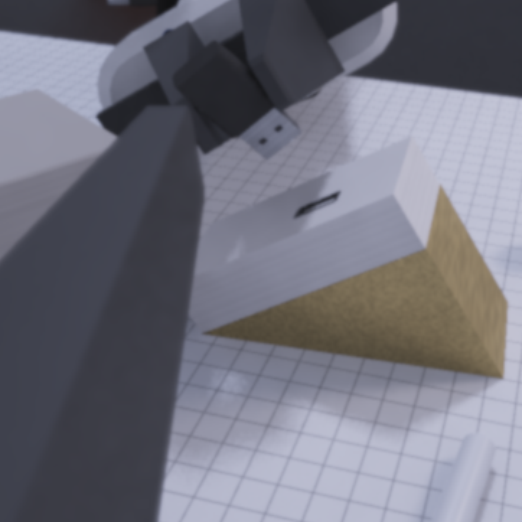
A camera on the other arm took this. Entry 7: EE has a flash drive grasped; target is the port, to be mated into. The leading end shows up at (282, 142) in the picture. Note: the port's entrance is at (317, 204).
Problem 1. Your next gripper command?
Tilt the flash drive's rear end 13 degrees right and 21 degrees away from the camera, pivoting on its leading end. Roll it 17 degrees clockwise, as seen from its rear end. Move the flash drive 1.0 mm left. Then guide it straight in.
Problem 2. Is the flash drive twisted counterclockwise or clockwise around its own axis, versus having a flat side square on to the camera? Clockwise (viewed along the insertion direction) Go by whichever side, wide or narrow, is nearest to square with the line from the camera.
Clockwise
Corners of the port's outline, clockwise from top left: (300, 208), (338, 192), (334, 201), (295, 217)
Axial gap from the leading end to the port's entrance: 19.6 mm
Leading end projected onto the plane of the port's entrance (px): (320, 202)
